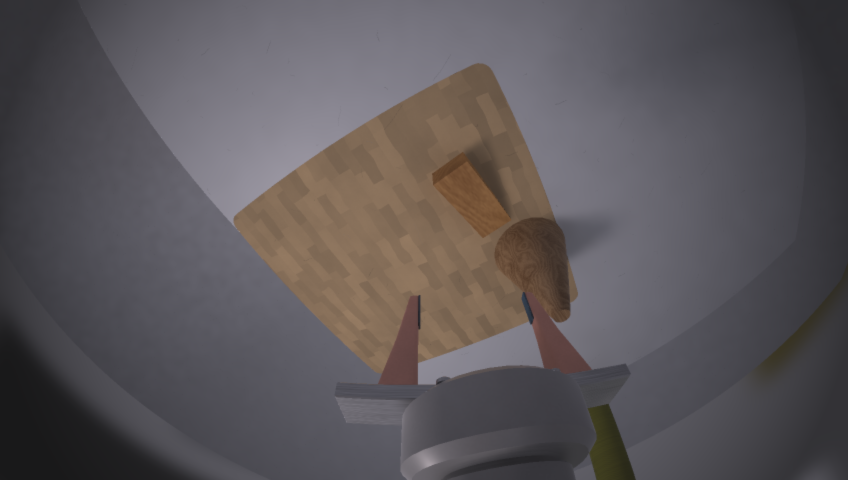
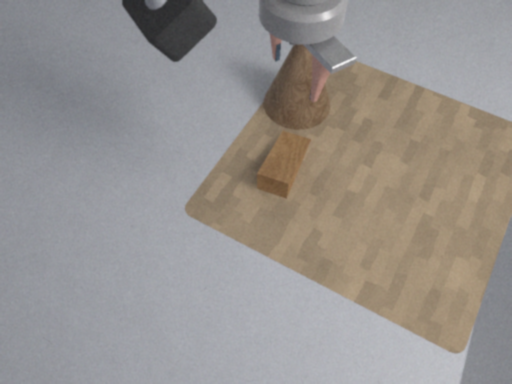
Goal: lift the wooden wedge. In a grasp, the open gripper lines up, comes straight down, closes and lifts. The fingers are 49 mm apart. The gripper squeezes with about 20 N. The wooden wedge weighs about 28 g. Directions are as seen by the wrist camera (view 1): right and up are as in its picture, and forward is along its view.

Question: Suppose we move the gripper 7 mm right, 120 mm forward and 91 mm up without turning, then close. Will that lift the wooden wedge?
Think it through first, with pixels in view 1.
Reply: Open fingertips: (430, 165) and (486, 165)
Their height above the table: 12 mm
Way in: clear.
The fingers overlap it by 17 mm from their tips.
They meet a corner or a slope.
That's too steep for friction to hold.
Answer: No

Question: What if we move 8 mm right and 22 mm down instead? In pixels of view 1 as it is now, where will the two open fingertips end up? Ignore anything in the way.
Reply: (437, 343) and (534, 338)

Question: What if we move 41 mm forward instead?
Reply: (421, 285) and (501, 283)

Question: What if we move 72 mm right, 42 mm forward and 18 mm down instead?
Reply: (535, 311) and (601, 305)

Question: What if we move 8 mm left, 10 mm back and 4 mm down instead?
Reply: (401, 310) and (511, 307)

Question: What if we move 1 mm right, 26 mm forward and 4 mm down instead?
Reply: (421, 297) and (509, 294)

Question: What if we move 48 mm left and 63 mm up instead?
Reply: (322, 167) and (422, 163)

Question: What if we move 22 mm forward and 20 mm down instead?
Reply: (420, 326) and (508, 323)
